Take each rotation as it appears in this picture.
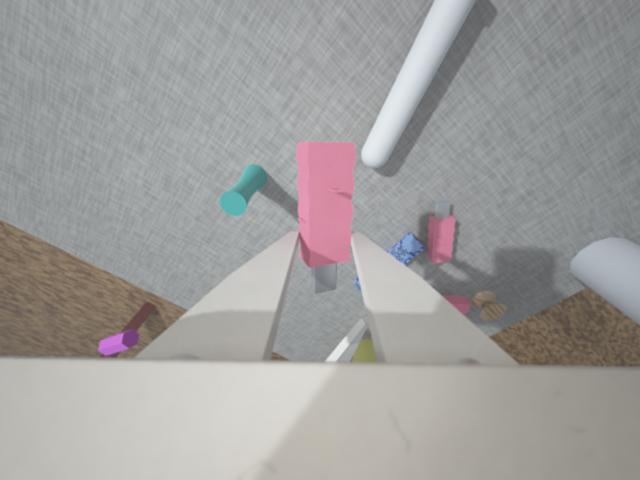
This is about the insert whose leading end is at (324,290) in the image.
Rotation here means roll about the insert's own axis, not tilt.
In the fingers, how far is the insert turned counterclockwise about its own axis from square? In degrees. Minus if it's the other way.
23
